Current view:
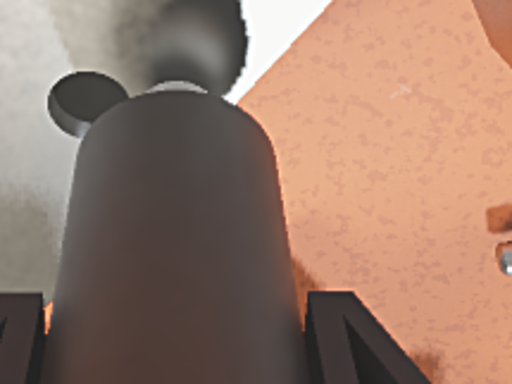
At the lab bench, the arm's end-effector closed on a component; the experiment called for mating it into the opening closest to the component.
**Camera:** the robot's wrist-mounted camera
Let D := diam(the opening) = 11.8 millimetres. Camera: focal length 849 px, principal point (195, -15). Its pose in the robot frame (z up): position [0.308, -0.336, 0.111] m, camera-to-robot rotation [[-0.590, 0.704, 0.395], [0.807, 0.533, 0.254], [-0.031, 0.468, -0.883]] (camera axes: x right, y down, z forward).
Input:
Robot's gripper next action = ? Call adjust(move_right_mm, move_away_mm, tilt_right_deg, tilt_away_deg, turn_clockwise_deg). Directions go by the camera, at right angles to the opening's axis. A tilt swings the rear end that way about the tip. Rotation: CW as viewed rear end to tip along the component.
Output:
adjust(-11.8, 3.4, -3, 0, 0)
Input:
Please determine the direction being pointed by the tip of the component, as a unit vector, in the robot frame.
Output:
[0.03, -0.04, -1.00]
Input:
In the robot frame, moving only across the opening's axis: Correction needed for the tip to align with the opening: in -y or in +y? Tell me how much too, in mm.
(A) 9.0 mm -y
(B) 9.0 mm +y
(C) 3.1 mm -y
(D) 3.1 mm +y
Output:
A
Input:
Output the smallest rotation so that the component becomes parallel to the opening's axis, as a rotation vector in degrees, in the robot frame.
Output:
[2, 1, 0]
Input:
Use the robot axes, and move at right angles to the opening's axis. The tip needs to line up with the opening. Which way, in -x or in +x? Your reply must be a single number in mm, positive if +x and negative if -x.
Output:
+8.4
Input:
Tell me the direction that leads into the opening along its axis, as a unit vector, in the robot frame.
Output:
[0.00, 0.00, -1.00]
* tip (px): (176, 114)
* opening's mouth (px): (89, 106)
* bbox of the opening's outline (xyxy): [47, 71, 131, 140]
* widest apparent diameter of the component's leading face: 79 px
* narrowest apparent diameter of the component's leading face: 64 px
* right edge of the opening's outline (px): (131, 113)
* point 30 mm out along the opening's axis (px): (50, 272)
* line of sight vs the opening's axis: 37 degrees
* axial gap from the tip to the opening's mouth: 3.2 mm
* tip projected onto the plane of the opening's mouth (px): (177, 99)
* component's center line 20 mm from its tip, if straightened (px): (167, 220)
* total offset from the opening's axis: 12.3 mm
